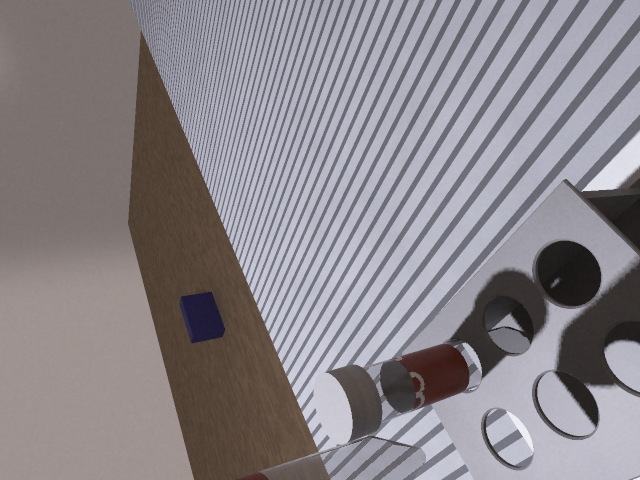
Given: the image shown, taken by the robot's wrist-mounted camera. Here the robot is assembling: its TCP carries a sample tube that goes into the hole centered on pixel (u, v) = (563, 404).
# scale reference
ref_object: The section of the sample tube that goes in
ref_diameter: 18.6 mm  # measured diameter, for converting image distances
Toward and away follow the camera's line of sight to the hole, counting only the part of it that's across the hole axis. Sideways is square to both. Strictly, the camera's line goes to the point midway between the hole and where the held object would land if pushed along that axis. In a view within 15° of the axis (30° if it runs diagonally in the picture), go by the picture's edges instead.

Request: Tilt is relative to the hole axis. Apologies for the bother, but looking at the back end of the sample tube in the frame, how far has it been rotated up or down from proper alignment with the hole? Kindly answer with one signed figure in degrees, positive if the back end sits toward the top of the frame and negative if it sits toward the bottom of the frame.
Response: +2°

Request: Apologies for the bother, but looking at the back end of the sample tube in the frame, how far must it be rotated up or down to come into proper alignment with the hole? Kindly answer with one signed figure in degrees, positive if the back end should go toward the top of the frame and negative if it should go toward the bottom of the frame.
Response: -2°

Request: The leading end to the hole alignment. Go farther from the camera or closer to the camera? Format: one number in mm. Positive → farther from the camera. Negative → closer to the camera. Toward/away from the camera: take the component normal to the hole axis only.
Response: -20.9

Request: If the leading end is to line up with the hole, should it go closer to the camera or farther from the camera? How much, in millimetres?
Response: closer, 20.9 mm

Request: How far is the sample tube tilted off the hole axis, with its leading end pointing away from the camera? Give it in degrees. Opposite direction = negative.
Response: 7

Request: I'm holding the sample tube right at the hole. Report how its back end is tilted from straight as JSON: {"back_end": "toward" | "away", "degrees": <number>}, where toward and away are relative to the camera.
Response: {"back_end": "toward", "degrees": 7}

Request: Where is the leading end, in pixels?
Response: x=420, y=455

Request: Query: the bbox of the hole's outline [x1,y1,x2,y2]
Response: [533, 371, 597, 437]

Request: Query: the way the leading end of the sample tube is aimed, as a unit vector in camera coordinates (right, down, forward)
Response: [0.82, 0.00, 0.57]

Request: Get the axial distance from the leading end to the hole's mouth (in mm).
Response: 42.3 mm

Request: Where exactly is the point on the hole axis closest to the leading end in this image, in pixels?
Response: x=469, y=449
